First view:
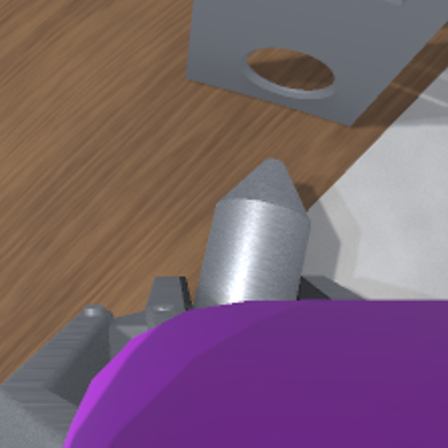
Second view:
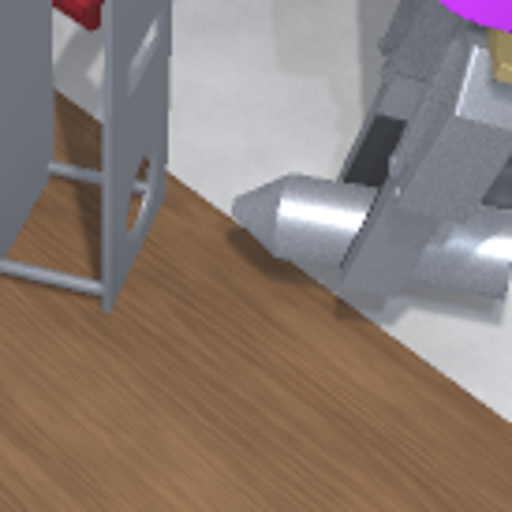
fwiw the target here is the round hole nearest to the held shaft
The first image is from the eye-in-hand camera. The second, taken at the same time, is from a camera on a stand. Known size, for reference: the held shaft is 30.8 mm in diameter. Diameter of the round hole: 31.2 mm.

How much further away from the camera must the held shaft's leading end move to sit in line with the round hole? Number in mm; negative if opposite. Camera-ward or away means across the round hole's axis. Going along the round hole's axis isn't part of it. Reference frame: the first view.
2.5
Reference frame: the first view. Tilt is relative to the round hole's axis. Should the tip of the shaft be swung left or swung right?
It should be swung right.
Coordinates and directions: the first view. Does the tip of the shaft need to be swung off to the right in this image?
Yes.
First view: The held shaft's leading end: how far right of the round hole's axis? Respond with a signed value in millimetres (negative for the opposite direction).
2.2
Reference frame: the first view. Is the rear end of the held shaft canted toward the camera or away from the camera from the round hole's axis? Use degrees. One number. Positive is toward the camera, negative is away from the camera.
2
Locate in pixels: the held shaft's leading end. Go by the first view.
[274, 162]
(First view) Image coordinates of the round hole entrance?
[289, 75]
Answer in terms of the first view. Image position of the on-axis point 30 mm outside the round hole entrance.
[270, 152]
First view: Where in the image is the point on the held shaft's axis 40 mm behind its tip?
[249, 281]
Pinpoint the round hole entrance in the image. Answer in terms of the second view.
[142, 194]
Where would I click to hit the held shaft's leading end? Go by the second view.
[234, 206]
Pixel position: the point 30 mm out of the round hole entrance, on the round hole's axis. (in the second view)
[221, 212]
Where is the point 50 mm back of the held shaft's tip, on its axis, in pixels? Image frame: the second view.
[370, 231]
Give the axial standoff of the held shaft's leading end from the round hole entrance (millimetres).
34.0 mm
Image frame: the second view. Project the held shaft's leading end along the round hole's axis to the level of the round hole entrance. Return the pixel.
[144, 185]
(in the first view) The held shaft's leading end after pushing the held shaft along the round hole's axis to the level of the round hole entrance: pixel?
[296, 73]
